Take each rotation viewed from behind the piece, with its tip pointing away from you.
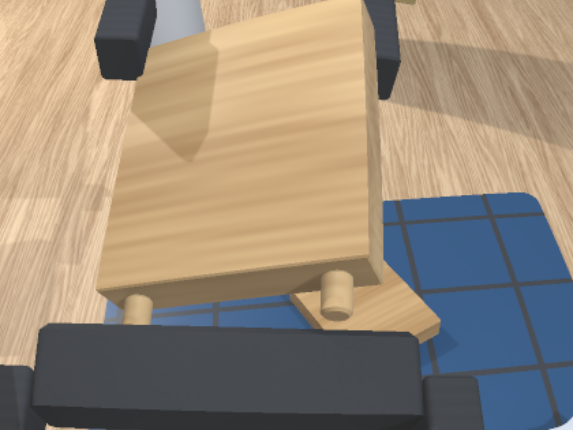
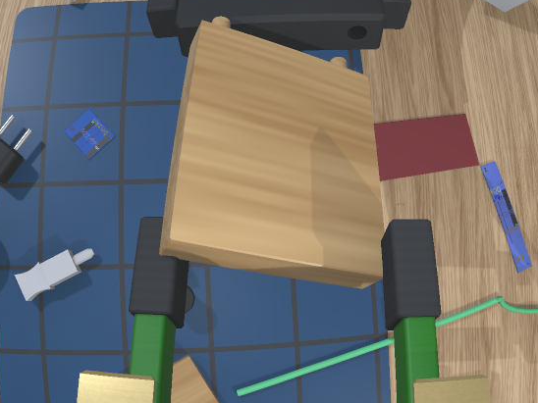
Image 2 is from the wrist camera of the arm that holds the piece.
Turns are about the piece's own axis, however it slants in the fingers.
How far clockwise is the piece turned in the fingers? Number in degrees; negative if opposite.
25.3
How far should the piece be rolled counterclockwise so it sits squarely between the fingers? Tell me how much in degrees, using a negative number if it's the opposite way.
25.3
